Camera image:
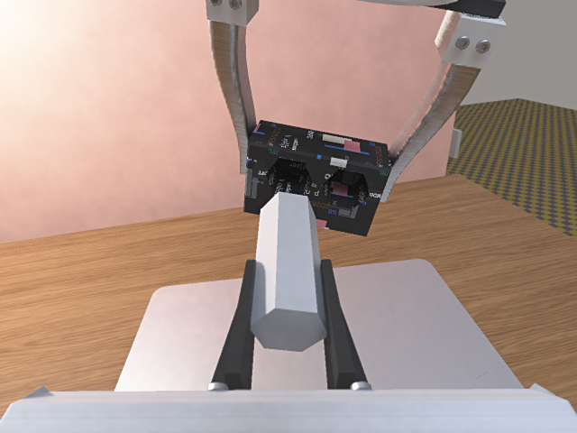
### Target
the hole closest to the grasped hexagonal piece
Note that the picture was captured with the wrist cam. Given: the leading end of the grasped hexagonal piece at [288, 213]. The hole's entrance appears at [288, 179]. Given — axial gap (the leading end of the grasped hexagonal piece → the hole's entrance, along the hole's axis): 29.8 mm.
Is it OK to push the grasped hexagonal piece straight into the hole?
Not yet. Tilt the grasped hexagonal piece's back end 9° to the left, pivoting on its tip. Turn it 3° anticlockwise, as seen from its back end. Shift the grasped hexagonal piece 4 mm to the left. Then guide it straight in.
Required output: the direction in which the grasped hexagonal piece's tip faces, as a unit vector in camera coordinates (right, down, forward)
[0.00, -0.62, 0.79]
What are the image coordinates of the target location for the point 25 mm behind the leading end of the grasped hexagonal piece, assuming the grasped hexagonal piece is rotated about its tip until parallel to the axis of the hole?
[279, 248]
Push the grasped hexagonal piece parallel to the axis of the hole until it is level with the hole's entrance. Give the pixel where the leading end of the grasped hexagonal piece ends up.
[296, 181]
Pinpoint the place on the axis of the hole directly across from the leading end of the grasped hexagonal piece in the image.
[279, 211]
